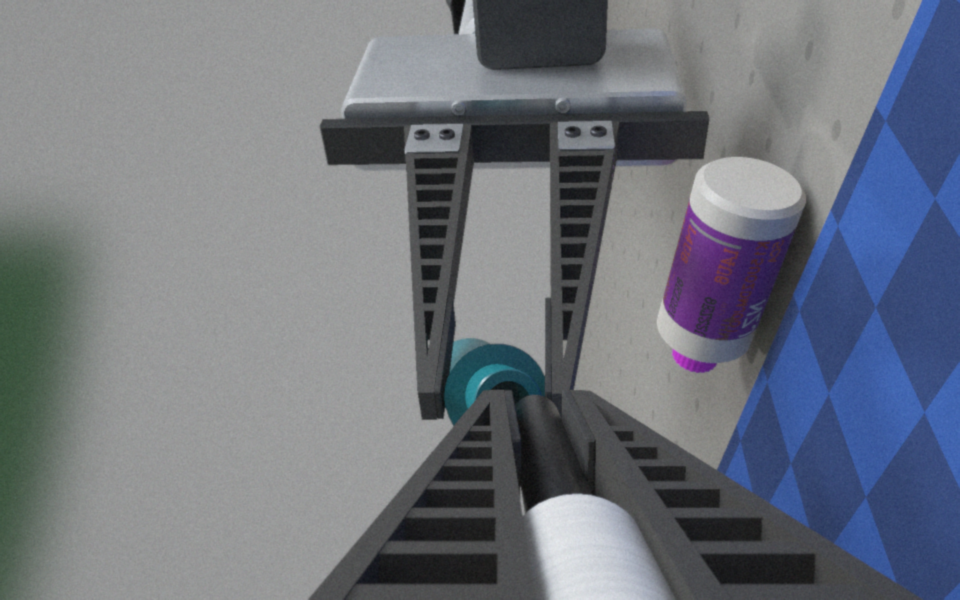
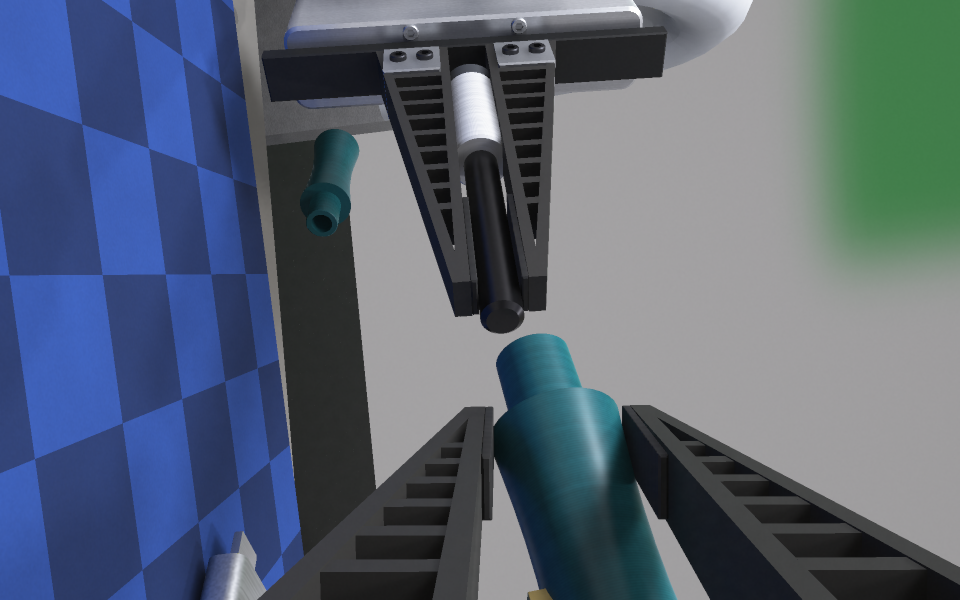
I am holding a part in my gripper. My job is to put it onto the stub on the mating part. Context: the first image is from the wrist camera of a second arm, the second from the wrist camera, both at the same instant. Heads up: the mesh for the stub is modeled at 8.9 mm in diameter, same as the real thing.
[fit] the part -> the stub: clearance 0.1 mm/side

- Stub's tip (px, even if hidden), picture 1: [534, 417]
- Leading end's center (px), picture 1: [508, 403]
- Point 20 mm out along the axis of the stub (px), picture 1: [528, 393]
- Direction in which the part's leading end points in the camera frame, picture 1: [0.12, -0.03, -0.99]
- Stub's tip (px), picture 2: [502, 321]
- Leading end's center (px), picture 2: [531, 357]
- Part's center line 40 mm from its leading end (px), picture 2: [594, 556]
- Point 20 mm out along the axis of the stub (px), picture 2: [513, 394]
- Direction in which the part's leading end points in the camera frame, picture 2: [-0.19, -0.71, 0.68]
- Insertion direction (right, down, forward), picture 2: [-0.07, -0.63, 0.77]
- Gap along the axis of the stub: 10.9 mm
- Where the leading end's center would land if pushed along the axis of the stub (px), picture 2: [525, 319]
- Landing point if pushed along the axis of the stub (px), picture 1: [510, 417]
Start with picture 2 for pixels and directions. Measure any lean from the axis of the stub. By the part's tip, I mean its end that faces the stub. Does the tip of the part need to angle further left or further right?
Further right
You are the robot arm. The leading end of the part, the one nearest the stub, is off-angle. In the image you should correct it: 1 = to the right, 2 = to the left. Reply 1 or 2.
1
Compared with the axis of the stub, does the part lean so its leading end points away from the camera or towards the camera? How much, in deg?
Towards, 8°
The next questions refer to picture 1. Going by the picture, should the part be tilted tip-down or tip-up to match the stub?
tip-down
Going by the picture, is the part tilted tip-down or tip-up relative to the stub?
tip-up
